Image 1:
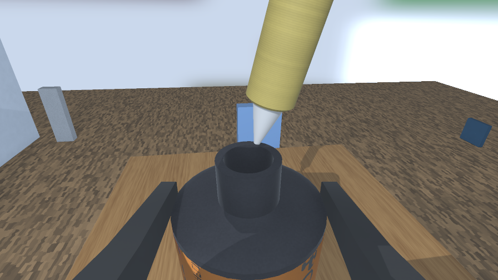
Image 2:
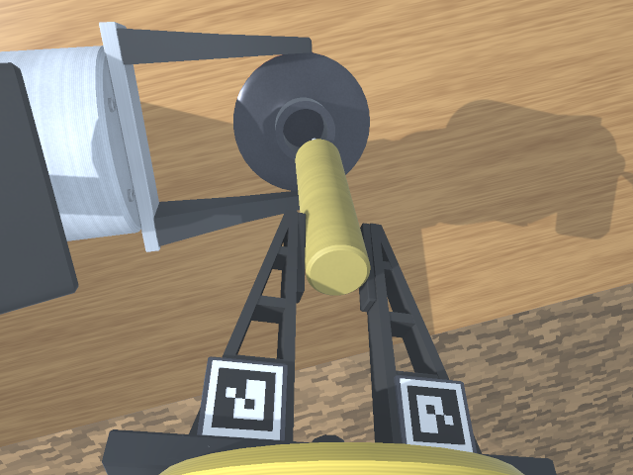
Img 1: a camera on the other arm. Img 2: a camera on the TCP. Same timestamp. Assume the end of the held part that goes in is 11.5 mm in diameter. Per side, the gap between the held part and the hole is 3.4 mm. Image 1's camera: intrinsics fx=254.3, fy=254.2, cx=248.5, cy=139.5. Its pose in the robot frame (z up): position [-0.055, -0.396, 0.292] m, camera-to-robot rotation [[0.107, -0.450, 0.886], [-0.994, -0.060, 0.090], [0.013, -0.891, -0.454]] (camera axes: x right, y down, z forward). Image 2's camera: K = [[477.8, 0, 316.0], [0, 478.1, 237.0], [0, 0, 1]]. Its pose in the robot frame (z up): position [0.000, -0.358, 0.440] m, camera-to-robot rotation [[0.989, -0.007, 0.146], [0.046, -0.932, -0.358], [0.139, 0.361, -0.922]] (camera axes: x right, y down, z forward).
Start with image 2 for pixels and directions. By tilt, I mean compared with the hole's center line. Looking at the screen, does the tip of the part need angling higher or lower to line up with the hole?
Lower

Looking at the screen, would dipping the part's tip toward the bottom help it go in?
Yes

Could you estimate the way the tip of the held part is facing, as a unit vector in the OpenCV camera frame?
[-0.08, -0.57, 0.82]

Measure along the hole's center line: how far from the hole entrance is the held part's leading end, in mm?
5 mm

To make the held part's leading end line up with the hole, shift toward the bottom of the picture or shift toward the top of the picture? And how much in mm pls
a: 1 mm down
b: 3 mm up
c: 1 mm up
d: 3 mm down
b

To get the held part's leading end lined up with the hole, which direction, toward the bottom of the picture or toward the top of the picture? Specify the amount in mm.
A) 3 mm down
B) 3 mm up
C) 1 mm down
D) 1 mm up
B

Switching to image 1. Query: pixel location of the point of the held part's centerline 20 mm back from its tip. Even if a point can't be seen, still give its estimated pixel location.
(272,92)

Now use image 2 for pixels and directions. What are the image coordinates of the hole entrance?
(305,132)

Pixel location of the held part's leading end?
(314,140)

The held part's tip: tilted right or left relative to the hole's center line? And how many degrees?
right, 0.4°

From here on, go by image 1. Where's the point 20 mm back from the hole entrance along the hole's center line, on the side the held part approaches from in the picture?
(248,107)

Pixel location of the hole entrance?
(248,158)

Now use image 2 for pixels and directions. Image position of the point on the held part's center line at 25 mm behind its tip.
(319,169)

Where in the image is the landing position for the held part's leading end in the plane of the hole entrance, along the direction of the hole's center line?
(313,139)

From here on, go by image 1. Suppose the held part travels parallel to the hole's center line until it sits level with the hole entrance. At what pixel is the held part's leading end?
(256,153)

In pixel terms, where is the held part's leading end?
(256,143)

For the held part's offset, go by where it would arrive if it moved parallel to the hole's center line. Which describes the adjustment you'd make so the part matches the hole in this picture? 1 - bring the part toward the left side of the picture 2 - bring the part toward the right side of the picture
1
